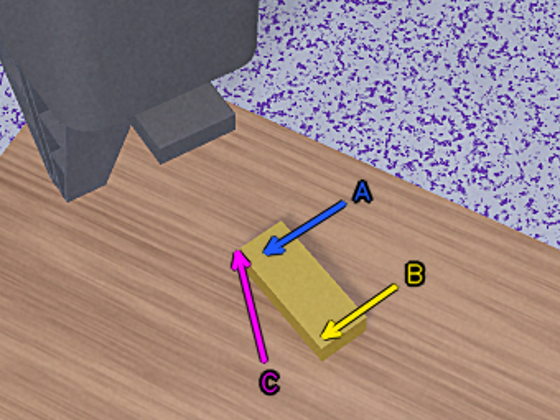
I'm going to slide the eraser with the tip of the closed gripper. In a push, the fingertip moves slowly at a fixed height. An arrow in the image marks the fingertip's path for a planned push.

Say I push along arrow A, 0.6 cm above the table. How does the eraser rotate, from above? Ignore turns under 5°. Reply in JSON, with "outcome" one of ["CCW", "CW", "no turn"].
{"outcome": "CCW"}
